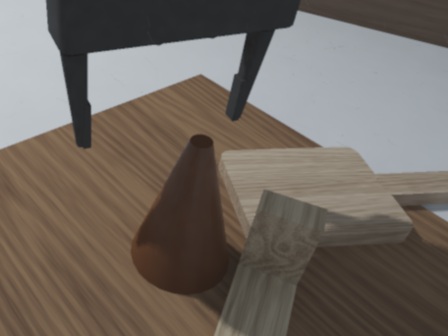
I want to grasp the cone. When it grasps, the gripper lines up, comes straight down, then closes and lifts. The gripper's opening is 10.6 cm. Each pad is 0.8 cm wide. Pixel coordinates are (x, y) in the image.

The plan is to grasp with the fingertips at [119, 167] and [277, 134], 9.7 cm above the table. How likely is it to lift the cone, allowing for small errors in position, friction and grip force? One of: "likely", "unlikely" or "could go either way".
likely
